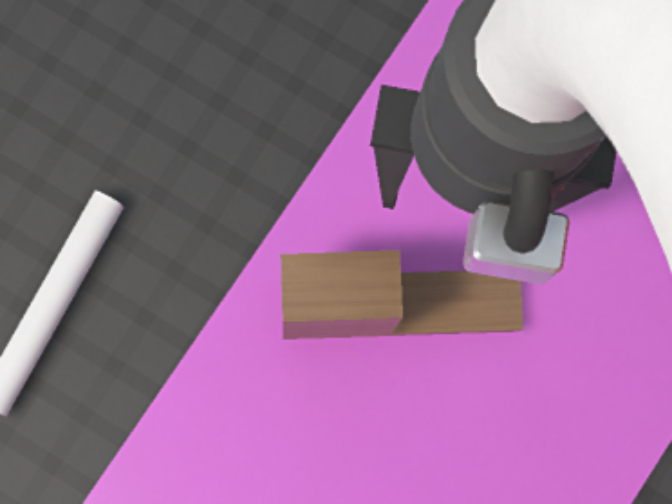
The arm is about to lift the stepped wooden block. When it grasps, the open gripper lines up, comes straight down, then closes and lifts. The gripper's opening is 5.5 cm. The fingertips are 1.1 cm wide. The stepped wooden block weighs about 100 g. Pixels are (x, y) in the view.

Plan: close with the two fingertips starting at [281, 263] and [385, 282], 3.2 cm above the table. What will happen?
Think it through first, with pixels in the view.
Way in: a finger hits the stepped wooden block at [395, 258].
Answer: A finger hits the stepped wooden block on the way in.
